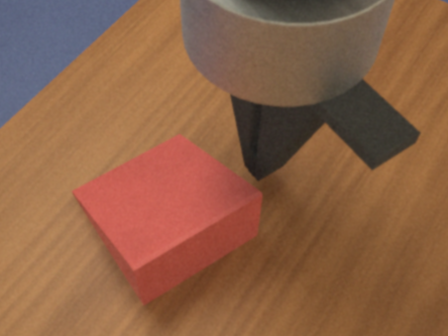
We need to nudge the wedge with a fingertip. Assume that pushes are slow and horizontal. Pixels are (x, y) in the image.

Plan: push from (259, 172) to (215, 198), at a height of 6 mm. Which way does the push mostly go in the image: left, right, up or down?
left

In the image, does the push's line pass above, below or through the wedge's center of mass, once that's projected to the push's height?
Through it

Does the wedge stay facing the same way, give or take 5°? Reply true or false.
true
